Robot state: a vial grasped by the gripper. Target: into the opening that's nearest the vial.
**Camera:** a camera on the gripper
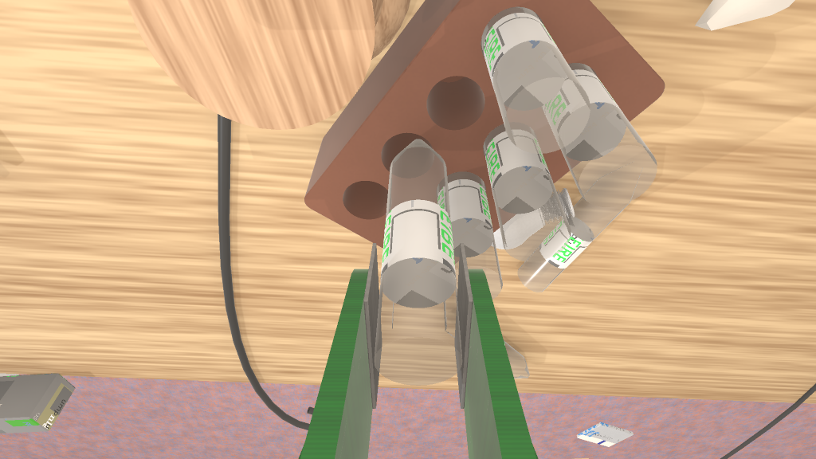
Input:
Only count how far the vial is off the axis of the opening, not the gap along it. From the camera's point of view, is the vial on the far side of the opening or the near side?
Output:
The near side
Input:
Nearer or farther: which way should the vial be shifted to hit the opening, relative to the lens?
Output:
Farther
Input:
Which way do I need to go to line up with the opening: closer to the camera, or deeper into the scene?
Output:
Deeper into the scene.
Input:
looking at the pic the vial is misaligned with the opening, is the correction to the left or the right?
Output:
to the left
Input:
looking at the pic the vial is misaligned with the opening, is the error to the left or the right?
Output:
to the right
